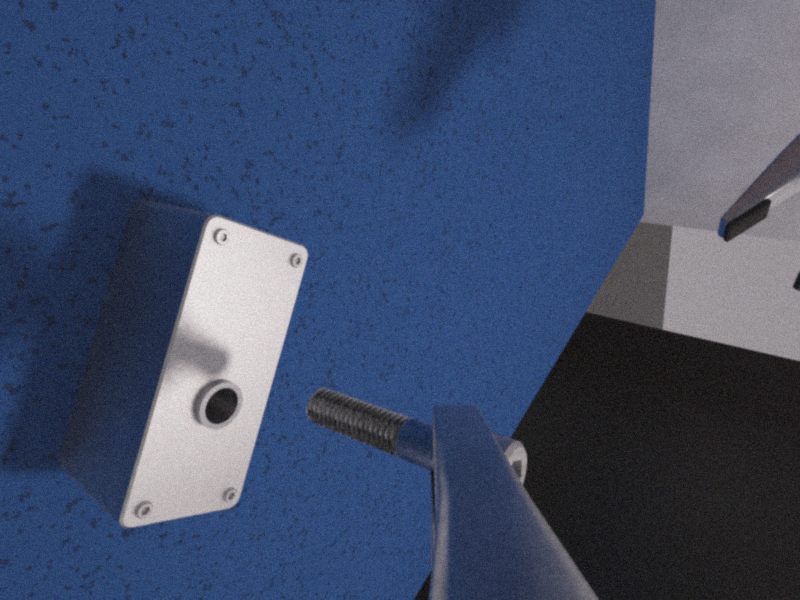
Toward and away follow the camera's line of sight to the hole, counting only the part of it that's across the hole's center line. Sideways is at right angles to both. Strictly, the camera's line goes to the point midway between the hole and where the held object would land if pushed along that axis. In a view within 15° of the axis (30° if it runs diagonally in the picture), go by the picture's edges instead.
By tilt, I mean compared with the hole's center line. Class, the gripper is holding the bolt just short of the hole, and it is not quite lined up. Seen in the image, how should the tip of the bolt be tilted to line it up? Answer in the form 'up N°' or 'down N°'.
up 3°

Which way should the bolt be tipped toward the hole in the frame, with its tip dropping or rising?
rising

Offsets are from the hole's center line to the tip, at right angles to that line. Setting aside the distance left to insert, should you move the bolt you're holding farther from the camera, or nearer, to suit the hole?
Nearer

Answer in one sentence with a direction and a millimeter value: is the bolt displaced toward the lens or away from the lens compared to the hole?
It is displaced 4 mm away from the lens.

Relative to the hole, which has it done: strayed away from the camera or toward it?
away

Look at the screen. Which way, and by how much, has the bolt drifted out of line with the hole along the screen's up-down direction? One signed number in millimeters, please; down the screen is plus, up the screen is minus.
-12 mm
